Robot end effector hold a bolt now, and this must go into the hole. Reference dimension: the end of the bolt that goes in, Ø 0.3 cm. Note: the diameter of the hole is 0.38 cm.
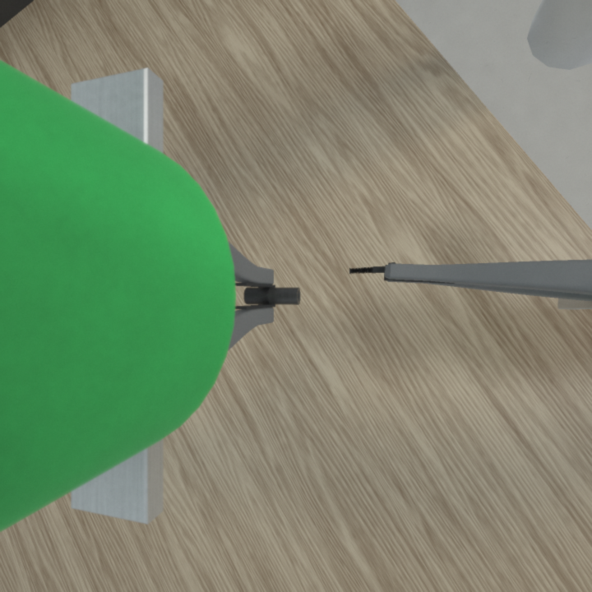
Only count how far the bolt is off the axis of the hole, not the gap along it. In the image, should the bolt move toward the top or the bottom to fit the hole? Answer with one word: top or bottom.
bottom
